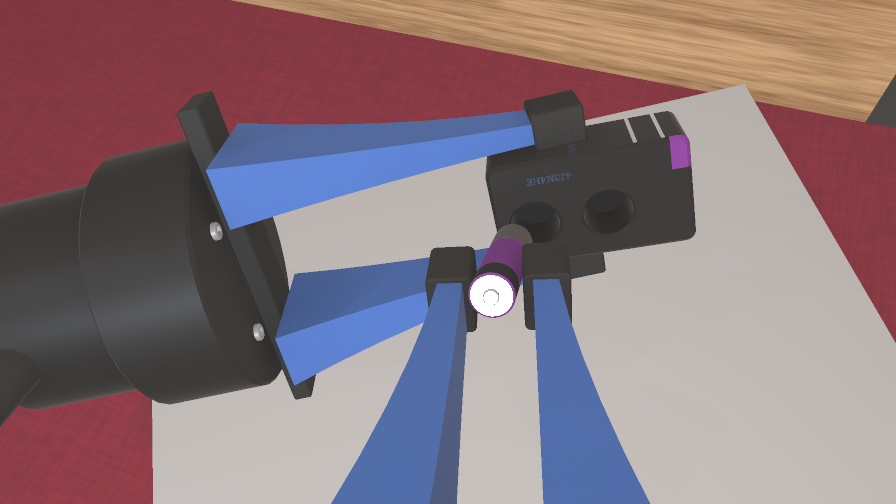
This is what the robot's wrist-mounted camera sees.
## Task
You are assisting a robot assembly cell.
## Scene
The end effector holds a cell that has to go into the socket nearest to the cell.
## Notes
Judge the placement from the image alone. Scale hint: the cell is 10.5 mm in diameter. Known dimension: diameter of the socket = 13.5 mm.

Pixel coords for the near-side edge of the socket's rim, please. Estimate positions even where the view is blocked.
[535, 202]

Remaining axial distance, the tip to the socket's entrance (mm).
5.2 mm

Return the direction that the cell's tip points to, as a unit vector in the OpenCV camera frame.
[0.20, -0.28, 0.94]

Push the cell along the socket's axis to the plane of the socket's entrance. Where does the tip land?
[513, 233]

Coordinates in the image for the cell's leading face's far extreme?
[513, 259]

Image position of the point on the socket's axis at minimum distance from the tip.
[536, 233]

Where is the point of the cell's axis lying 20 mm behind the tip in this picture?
[504, 263]

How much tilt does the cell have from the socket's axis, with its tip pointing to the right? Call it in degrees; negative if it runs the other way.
6

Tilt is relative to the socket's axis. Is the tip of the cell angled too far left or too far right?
Too far right

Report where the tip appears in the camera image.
[513, 242]

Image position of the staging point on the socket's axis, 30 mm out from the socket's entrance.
[539, 281]

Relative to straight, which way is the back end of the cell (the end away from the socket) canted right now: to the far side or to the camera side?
Camera side

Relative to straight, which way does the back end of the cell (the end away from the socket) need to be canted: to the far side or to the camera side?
Far side

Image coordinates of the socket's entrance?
[535, 224]

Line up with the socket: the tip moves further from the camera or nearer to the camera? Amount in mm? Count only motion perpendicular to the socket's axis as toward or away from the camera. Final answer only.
2.4 mm nearer

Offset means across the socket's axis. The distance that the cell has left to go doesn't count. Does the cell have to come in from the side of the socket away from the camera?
Yes

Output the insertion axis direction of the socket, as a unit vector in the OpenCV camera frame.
[0.08, -0.49, 0.87]

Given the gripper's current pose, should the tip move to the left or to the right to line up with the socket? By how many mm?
6.2 mm right

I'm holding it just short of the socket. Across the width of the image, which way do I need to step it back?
To the right.
